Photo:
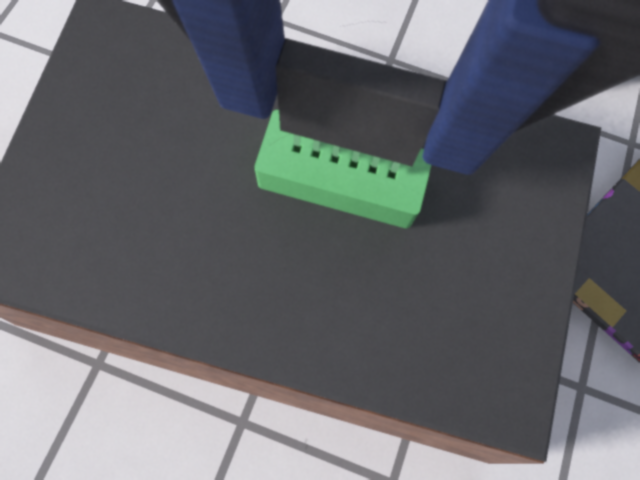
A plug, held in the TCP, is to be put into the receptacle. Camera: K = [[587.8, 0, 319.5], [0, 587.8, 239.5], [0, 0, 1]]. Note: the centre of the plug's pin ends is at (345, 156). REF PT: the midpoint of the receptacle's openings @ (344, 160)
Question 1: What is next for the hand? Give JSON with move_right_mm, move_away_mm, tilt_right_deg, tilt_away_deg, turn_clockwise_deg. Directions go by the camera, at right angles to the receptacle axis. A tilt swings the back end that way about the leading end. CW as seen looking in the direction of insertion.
{"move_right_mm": 0.0, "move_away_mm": -0.1, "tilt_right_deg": 0, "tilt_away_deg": 0, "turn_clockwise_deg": 0}
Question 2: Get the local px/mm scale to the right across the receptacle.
5.6
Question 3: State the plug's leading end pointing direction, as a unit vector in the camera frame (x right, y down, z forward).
[-0.04, 0.27, 0.96]
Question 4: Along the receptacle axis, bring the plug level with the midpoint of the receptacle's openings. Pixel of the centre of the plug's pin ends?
(344, 160)
